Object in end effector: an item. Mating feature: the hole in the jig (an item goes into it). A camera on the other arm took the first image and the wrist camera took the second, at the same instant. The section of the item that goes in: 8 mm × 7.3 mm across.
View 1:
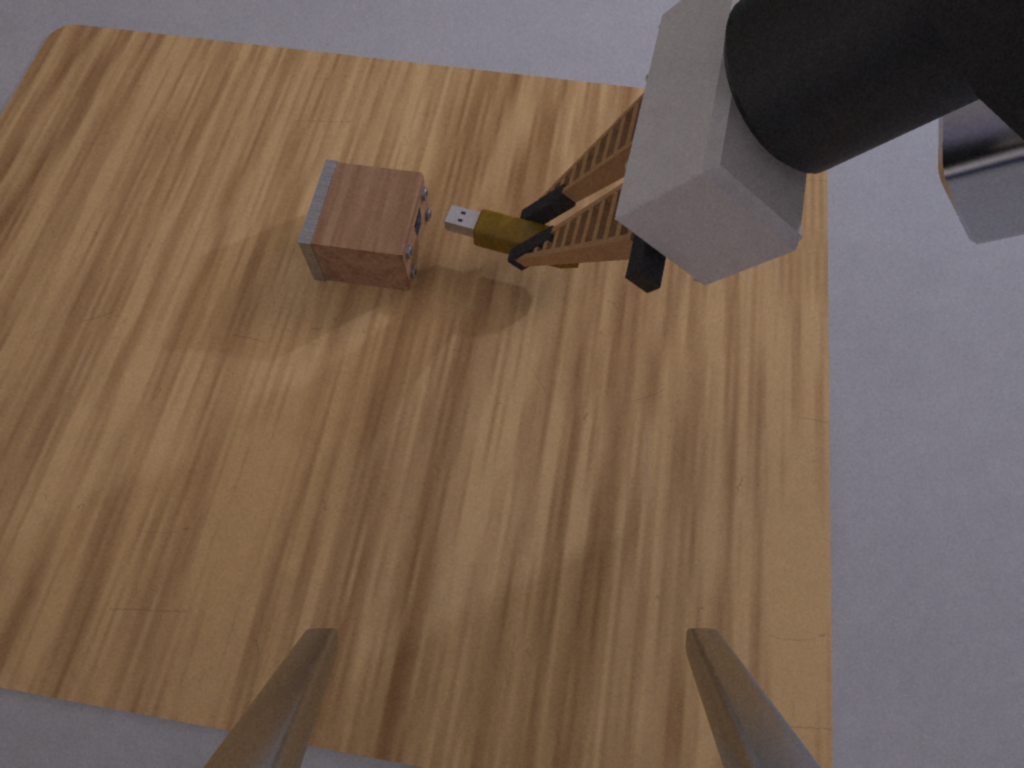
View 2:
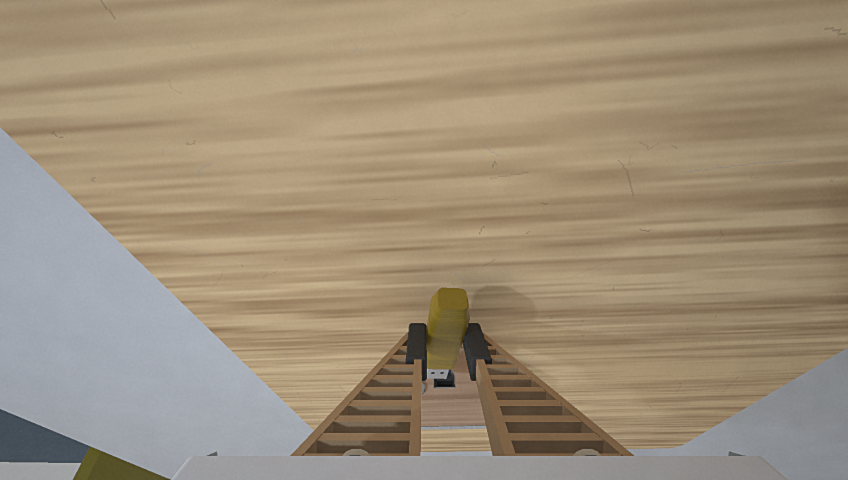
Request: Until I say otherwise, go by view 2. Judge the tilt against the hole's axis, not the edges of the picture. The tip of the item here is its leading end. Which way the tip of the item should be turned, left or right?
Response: It should be turned to the right.
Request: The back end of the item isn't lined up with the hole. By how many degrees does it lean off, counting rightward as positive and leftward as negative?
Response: +9°
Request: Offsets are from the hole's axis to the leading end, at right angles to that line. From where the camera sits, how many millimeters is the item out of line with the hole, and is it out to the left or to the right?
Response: 3.0 mm, to the left
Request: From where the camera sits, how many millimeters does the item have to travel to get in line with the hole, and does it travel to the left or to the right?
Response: 3.0 mm, to the right
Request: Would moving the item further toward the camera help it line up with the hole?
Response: No
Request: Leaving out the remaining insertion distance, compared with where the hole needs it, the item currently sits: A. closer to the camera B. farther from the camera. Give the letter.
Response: A
